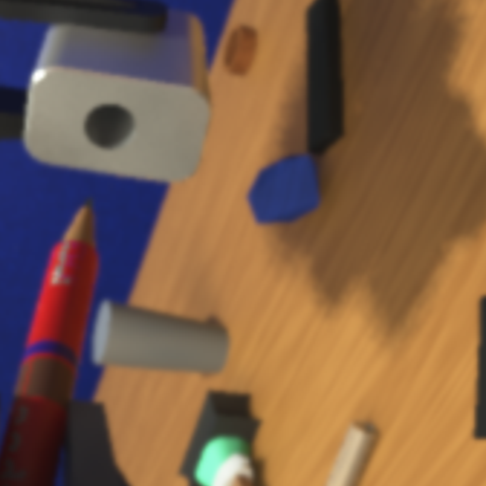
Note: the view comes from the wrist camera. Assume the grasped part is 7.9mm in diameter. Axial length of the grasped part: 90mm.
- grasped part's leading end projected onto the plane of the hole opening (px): (100, 124)
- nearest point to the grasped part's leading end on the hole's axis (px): (102, 201)
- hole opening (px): (110, 127)
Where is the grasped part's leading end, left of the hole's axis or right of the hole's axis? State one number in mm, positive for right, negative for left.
-2.3
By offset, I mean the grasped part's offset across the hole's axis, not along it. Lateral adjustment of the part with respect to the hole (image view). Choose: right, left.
Right
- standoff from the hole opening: 29.3 mm
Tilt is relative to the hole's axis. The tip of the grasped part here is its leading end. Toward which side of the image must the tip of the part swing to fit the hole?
Left
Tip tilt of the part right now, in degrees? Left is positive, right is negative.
-4°
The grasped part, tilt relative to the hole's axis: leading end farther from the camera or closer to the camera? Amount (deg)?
0°
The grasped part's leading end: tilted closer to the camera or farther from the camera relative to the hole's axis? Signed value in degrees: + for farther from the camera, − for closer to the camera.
0
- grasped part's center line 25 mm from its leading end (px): (70, 281)
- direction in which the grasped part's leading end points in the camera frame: [0.04, -0.43, 0.90]
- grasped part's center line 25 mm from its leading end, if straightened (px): (79, 283)
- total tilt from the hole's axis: 4°
